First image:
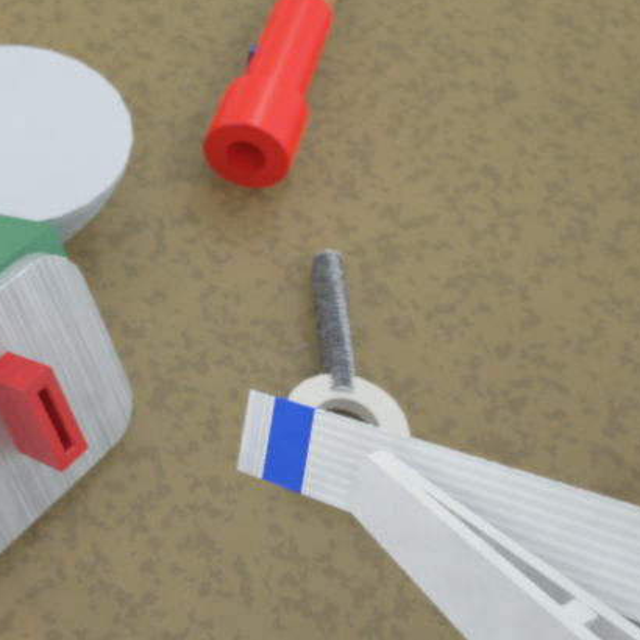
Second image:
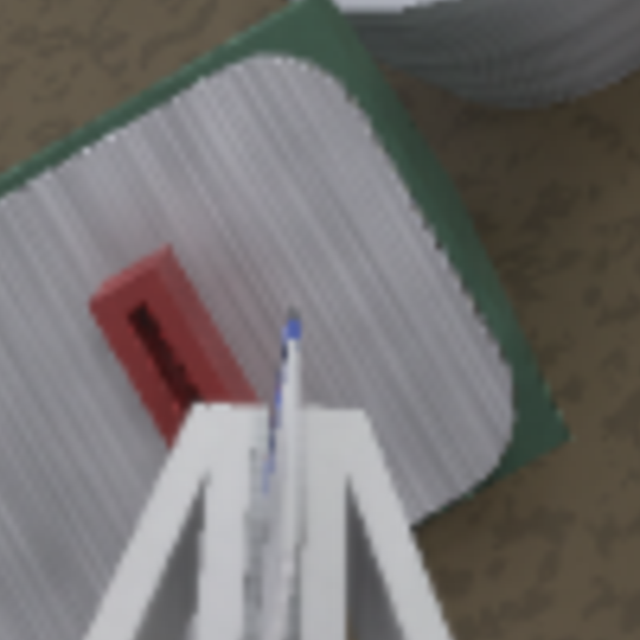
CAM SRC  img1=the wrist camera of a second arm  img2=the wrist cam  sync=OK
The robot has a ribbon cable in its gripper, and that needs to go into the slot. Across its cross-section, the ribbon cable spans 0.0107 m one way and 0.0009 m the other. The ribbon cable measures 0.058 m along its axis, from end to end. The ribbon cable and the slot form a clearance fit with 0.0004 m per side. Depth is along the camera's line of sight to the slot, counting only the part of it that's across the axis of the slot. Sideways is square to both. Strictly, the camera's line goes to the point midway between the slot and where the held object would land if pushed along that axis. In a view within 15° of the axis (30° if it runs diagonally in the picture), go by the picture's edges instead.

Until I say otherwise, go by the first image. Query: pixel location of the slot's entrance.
(56, 420)
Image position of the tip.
(245, 429)
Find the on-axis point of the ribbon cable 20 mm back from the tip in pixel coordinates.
(380, 475)
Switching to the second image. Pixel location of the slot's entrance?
(174, 378)
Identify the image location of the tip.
(282, 391)
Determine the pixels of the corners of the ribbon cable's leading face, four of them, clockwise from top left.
(287, 308), (300, 309), (277, 475), (264, 473)
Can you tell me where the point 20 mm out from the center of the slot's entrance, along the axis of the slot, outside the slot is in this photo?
(145, 437)
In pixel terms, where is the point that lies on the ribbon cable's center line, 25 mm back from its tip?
(279, 487)
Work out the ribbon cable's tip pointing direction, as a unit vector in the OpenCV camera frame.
[-0.01, 0.01, 1.00]
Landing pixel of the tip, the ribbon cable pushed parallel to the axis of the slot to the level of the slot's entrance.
(305, 316)
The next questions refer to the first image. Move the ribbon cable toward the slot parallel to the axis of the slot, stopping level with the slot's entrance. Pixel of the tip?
(108, 380)
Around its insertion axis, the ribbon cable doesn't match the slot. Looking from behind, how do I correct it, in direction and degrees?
Counter-clockwise by 38.7°
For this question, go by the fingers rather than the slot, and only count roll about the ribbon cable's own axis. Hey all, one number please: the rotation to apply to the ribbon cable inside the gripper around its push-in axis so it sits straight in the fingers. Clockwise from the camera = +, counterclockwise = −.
-6.1°
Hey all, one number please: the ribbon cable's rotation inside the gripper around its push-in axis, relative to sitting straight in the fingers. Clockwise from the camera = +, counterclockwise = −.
6.1°
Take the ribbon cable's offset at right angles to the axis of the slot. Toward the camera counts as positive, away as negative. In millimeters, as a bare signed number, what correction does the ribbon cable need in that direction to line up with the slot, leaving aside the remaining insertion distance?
7.0
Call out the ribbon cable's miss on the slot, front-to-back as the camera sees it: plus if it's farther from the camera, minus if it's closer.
+7.0 mm
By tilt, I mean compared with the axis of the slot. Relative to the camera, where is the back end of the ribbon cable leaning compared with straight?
Away from the camera
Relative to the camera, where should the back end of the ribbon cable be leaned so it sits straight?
Toward the camera
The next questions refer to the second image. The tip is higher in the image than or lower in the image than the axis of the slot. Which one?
Higher
